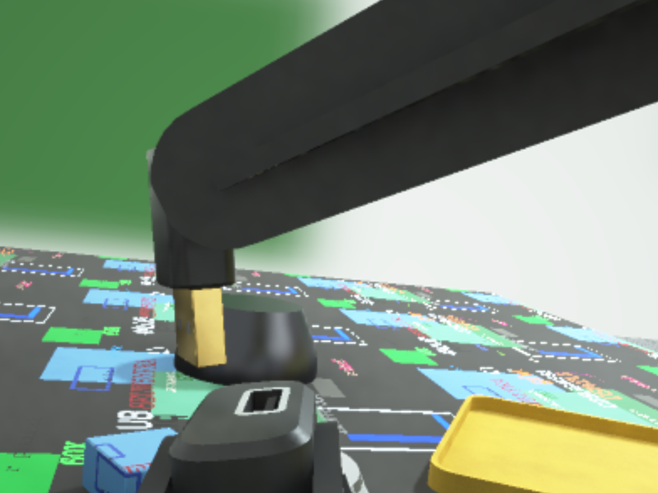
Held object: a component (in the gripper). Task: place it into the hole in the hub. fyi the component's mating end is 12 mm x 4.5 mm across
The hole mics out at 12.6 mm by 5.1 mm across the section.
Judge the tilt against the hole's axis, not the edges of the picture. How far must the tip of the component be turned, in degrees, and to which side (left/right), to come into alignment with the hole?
2 degrees, right
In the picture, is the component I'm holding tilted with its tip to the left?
Yes
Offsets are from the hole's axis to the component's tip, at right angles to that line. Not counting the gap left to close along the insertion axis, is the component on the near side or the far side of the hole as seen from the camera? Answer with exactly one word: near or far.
far
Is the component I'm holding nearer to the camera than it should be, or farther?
It's farther than it should be.
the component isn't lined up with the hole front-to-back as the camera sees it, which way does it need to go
forward, toward the camera
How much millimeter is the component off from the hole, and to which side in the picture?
8.8 mm to the left
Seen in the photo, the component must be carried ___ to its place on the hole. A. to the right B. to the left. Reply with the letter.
A
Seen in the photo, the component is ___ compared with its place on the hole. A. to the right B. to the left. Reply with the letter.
B
